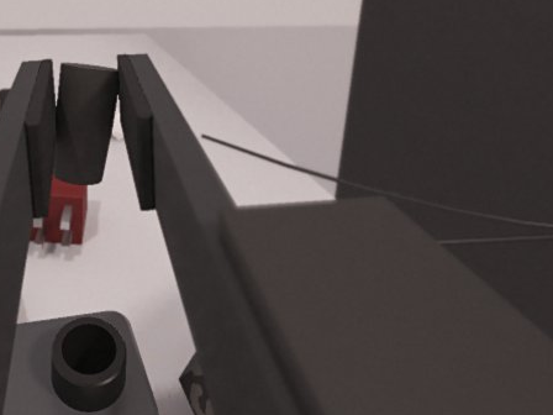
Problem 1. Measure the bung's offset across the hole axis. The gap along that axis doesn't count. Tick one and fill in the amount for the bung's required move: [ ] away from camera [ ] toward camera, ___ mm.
Away from camera, 1.1 mm
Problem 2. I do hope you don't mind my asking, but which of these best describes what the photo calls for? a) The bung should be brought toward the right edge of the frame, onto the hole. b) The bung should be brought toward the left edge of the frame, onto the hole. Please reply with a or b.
a
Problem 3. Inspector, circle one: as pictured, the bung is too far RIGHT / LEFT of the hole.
Left
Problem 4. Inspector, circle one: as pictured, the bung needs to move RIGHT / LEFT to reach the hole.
Right
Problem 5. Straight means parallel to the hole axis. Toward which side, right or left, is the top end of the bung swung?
right
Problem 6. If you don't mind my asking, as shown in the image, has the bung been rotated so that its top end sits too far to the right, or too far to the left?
Its top end sits 6° too far to the right.
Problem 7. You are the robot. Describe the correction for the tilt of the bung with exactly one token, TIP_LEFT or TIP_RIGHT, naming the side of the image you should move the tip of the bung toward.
TIP_RIGHT
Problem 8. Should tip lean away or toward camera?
away
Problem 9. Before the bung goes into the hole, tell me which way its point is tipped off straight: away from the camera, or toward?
Toward
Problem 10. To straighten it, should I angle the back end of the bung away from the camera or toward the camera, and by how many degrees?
Toward the camera, 13 degrees
